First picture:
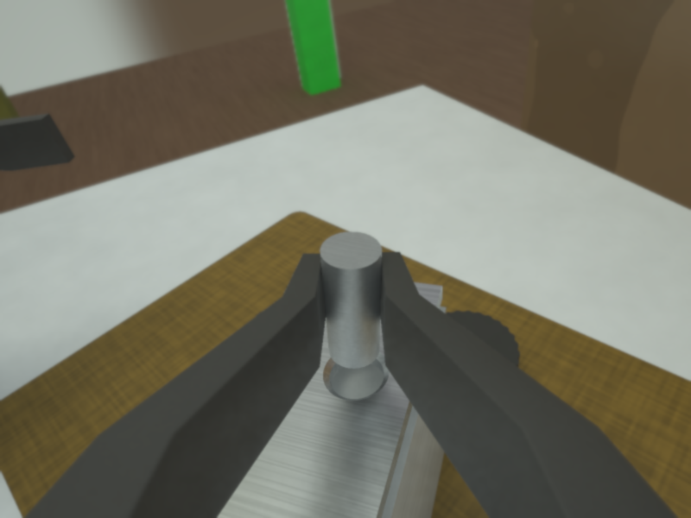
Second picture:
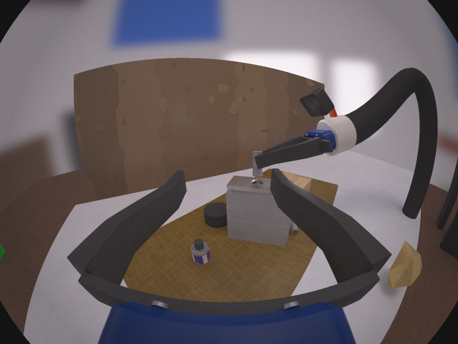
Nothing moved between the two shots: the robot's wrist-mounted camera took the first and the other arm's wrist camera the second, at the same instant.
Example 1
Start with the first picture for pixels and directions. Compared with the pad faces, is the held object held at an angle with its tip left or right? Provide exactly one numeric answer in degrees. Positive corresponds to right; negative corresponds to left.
0
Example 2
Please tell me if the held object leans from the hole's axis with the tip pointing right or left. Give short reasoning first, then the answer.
Tip at (354, 347)
30 mm back along its center line: (351, 272)
If it were straight, that would be at (339, 273)
The difference has a component of 12.0 px right
At about 3.81 px/mm, that's 12.0 / 3.81 = 3.1 mm
Its rear end leans asin(3.1 / 30) = 6° that way, so its tip points left
So: left
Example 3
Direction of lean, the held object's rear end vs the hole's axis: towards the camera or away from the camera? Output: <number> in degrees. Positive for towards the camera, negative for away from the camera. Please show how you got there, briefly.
If it were straight, the held object would be seen about 41° from end-on
It's seen about 40° from end-on
Its rear end leans 41 - 40 = 1° towards the camera, so its tip points away from the camera
So: 1
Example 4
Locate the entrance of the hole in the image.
(355, 371)
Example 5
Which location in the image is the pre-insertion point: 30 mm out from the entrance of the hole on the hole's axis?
(342, 304)
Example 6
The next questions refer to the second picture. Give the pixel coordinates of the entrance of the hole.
(257, 182)
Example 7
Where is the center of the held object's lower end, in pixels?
(257, 175)
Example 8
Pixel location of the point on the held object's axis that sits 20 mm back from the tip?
(257, 162)
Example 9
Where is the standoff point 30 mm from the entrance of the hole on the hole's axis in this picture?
(258, 164)
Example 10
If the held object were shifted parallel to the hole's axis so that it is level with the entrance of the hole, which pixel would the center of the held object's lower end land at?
(257, 181)
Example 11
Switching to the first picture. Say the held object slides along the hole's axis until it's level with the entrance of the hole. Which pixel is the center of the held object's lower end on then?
(358, 370)
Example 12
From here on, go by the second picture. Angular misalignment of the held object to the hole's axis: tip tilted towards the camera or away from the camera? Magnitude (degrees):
6° towards
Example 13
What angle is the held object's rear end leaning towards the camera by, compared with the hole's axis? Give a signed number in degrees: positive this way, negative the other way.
-6
